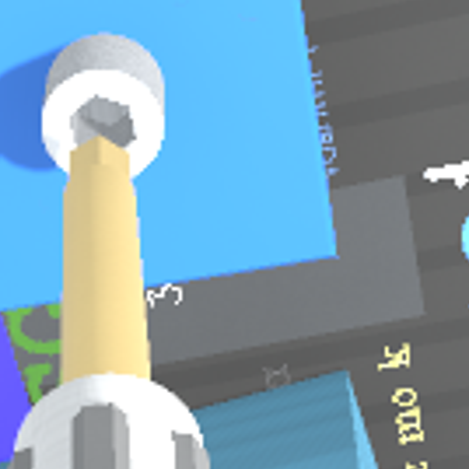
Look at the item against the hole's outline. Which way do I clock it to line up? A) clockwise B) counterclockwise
B

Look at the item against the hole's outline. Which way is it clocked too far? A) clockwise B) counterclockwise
A

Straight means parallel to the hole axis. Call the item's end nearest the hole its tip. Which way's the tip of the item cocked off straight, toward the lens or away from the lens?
Away

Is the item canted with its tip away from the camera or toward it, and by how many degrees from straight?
Tip away from the camera, 7°

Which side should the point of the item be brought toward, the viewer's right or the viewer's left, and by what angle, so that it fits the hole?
The viewer's right, 2°

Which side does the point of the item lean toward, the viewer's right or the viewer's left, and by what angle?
The viewer's left, 2°
